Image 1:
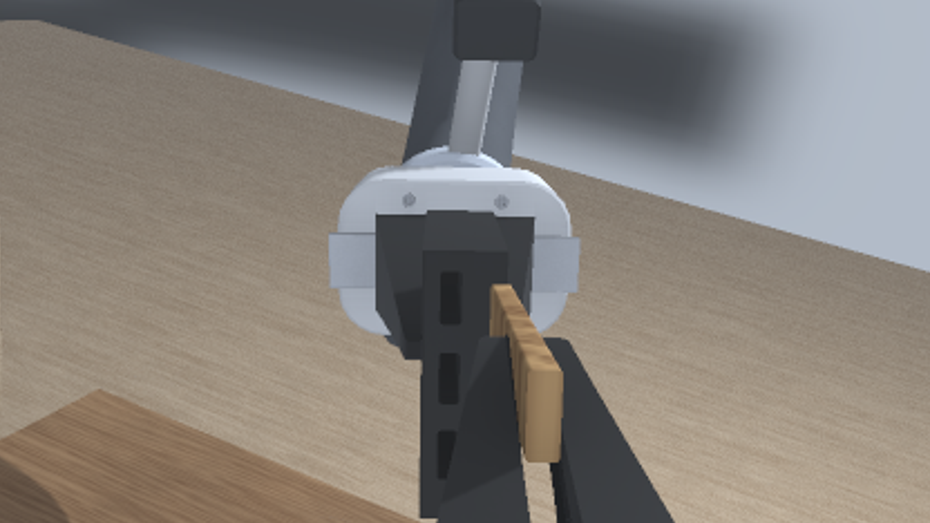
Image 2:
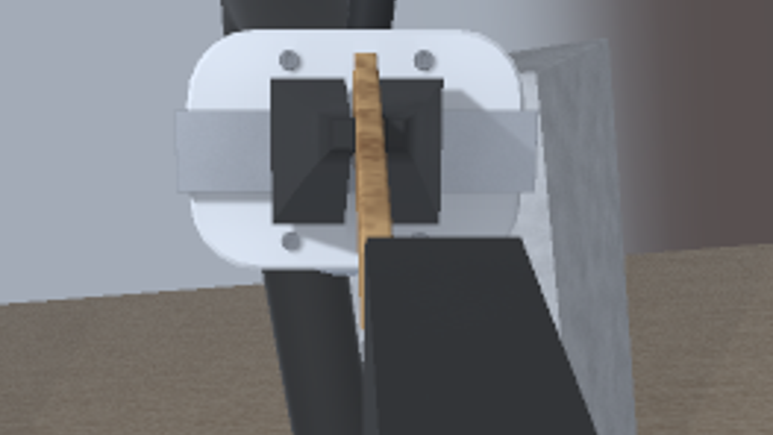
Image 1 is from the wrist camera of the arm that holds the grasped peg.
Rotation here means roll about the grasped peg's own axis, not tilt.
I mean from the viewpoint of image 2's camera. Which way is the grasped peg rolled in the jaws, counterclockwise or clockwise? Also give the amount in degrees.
0°
